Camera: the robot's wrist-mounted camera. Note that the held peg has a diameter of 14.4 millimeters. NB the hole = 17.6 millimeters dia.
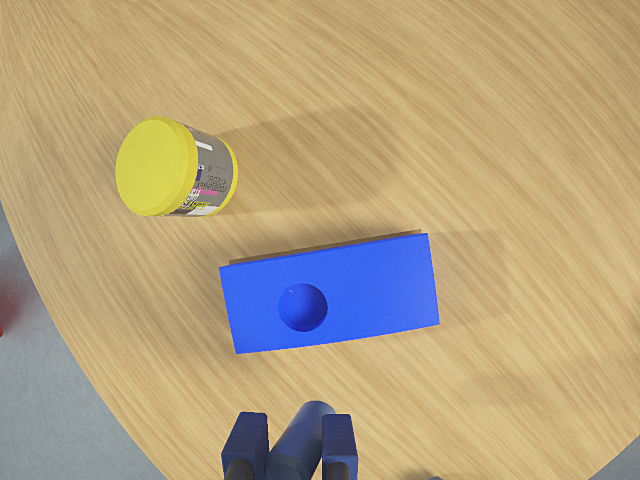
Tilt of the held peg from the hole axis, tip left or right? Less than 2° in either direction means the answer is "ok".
right

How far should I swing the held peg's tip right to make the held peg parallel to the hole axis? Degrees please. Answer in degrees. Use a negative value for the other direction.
-10

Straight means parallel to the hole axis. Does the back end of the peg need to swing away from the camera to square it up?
No

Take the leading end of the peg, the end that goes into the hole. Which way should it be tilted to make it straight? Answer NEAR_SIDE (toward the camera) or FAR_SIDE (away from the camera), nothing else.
FAR_SIDE

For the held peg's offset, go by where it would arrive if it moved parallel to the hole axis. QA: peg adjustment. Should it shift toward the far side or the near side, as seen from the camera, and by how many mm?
Near side, 36.1 mm

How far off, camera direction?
36.1 mm too far from the camera.

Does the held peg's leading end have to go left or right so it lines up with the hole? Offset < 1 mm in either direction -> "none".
left

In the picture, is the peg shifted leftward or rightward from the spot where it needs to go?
It's shifted rightward.
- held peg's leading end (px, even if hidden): (319, 414)
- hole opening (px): (302, 307)
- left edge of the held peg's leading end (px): (306, 409)
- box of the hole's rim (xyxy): [278, 283, 327, 331]
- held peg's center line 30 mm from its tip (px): (291, 463)
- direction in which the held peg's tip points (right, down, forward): [0.27, -0.05, 0.96]

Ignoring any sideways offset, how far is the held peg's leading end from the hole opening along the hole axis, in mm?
Hard to tell when looking along the axis: about 0 to 13 mm. A side view would help.
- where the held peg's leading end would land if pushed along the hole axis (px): (320, 407)
